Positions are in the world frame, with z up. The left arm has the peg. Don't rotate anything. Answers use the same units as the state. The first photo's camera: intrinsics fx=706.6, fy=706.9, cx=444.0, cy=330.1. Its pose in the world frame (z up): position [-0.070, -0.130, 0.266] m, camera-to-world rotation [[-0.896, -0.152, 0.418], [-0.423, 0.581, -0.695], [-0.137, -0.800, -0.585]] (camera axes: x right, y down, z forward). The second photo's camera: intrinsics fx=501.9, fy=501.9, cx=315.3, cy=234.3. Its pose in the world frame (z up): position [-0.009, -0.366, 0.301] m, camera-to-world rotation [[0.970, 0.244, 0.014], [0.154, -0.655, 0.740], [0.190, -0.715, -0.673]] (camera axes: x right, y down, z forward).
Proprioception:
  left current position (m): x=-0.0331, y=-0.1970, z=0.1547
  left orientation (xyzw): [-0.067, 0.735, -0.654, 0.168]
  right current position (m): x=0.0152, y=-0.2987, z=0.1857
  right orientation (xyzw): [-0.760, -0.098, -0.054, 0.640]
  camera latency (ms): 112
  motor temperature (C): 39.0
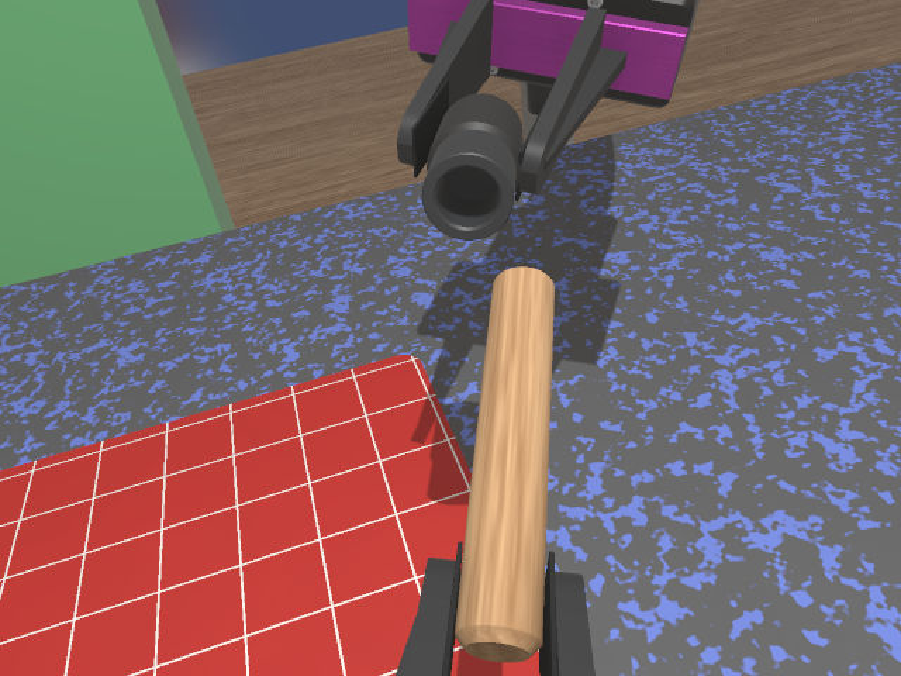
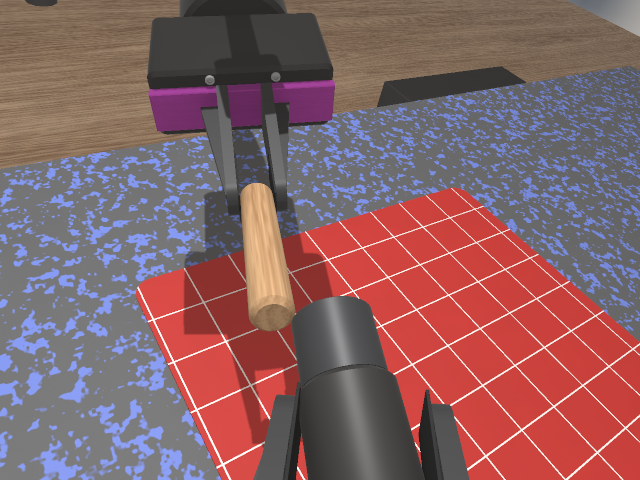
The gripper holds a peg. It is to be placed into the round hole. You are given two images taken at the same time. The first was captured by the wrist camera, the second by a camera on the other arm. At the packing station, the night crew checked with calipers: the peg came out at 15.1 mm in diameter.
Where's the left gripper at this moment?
x=-0.0331, y=-0.1970, z=0.1547

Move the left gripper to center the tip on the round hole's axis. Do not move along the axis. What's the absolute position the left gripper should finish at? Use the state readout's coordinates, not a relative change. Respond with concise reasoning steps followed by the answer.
Now at x=-0.0331, y=-0.1970, z=0.1547
Move by x=0.0128, y=0.0028, z=0.0184
x: -0.0331 + 0.0128 = -0.0203
y: -0.1970 + 0.0028 = -0.1942
z: 0.1547 + 0.0184 = 0.1731
=> x=-0.0203, y=-0.1942, z=0.1731
